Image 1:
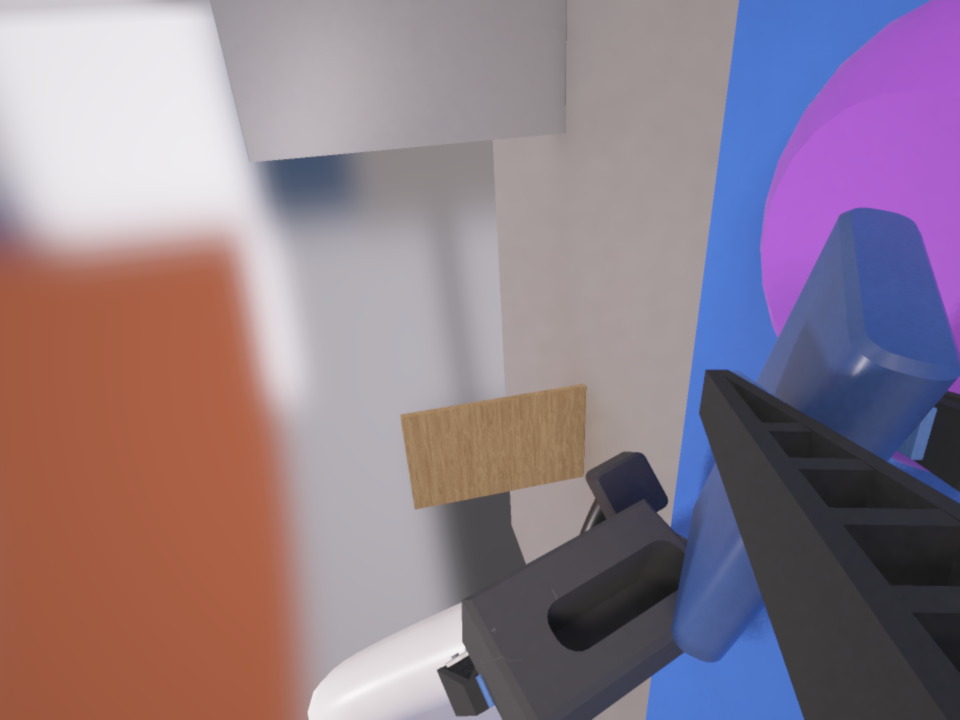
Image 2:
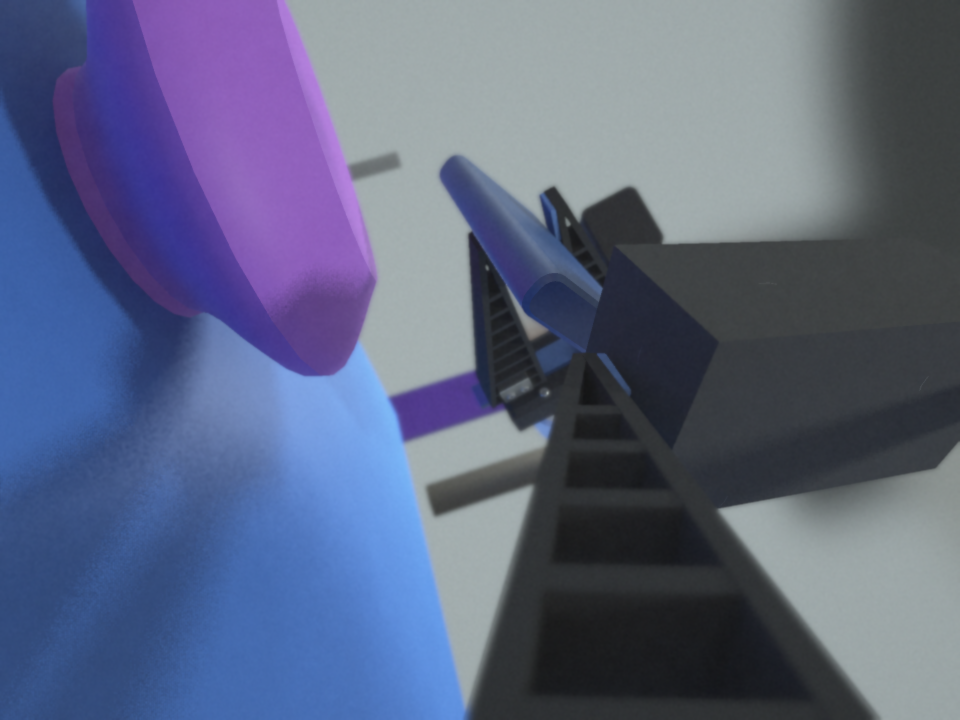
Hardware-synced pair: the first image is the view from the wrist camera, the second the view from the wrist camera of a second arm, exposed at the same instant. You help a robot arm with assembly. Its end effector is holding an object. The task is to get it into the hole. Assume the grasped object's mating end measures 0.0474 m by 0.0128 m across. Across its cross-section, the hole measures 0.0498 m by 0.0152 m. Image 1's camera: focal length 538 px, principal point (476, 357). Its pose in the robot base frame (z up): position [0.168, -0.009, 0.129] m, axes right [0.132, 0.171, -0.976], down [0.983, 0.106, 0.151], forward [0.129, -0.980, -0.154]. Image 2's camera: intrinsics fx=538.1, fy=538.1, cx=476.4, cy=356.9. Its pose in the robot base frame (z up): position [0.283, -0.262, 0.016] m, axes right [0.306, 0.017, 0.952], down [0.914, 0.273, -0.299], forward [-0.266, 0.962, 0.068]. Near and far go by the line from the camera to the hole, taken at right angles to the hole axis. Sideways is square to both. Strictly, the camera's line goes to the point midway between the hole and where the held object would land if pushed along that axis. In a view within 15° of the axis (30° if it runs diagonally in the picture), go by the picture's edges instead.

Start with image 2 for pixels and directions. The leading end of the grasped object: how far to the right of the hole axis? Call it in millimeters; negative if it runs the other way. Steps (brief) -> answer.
Leading end at (596, 333), hole at (703, 330)
Gap along the axis ≈ 18.7 mm
Pushed straight in, it lands at (632, 379)
Its miss has a component of 85.6 px left
Scale that way ≈ 4.67 px/mm
Offset = 85.6 / 4.67 = 18.3 mm
Answer: -18.3
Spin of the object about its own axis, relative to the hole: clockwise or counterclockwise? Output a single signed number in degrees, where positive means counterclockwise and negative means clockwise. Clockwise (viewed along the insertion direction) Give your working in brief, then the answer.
Across its leading end, its midline runs from (582, 348) to (610, 319)
Matched to the hole, that would run from (592, 350) to (601, 316)
So it's rolled about 35° counterclockwise
Answer: 35
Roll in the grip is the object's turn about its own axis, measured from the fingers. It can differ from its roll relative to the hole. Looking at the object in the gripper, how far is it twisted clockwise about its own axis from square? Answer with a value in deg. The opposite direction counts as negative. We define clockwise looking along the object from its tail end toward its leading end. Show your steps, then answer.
Across its leading end, its midline runs from (582, 348) to (610, 319)
Square in the fingers, that would run from (578, 343) to (614, 324)
So it's rolled about 25° clockwise
Answer: 25
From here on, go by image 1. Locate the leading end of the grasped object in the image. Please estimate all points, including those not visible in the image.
(706, 573)
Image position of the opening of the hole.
(622, 591)
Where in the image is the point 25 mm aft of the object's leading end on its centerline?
(738, 522)
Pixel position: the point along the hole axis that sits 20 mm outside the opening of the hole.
(637, 557)
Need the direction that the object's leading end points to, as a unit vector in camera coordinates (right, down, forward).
[-0.01, 0.75, 0.66]
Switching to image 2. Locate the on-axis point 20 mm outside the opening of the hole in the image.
(656, 286)
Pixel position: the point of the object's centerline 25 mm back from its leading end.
(558, 285)
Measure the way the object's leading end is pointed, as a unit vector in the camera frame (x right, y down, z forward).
[0.26, 0.58, -0.77]
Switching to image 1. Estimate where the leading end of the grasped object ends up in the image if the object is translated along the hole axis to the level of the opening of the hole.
(687, 604)
